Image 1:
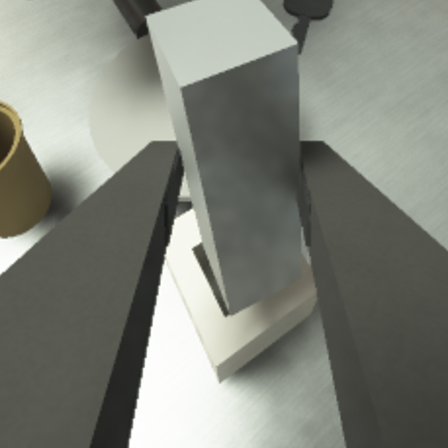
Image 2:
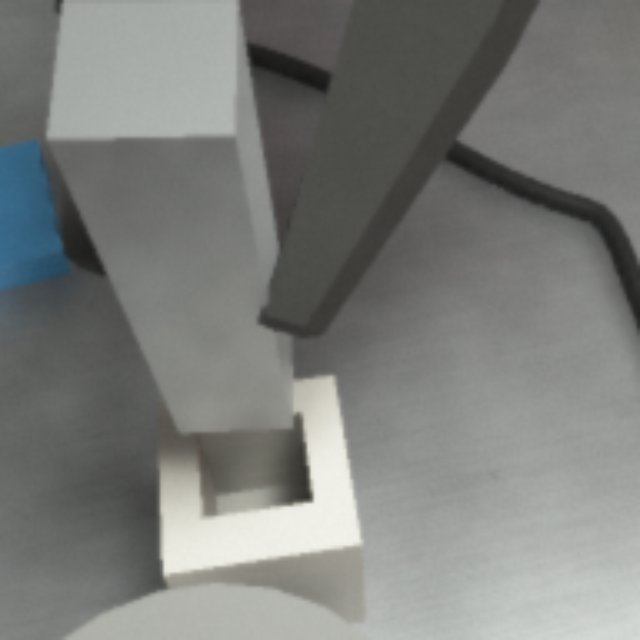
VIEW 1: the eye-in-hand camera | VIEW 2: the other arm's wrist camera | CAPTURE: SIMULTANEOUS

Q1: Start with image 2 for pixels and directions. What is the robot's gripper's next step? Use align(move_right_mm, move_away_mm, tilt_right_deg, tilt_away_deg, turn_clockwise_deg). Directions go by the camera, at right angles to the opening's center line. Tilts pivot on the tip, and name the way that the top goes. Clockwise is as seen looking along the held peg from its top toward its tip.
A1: align(-0.3, -5.9, 2, 11, -7)
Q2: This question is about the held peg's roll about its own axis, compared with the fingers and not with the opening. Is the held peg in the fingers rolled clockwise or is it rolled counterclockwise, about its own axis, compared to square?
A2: counterclockwise
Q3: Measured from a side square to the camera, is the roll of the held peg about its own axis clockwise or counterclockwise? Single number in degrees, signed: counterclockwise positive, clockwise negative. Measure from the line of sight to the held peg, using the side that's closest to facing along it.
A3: -15.2
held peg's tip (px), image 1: [249, 259]
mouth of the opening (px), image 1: [237, 261]
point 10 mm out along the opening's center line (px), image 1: [237, 250]
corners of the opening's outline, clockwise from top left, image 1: [191, 248], [248, 212], [286, 274], [224, 318]
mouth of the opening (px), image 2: [253, 463]
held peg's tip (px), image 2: [237, 380]
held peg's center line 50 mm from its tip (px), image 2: [190, 217]
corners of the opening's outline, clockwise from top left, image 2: [196, 426], [301, 412], [314, 501], [202, 518]
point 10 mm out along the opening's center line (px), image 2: [247, 434]
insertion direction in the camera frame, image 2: [-0.02, 0.58, 0.81]
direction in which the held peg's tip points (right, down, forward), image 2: [-0.04, 0.42, 0.91]
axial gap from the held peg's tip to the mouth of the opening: 18.7 mm
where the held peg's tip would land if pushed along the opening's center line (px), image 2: [250, 438]
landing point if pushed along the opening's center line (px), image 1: [248, 280]
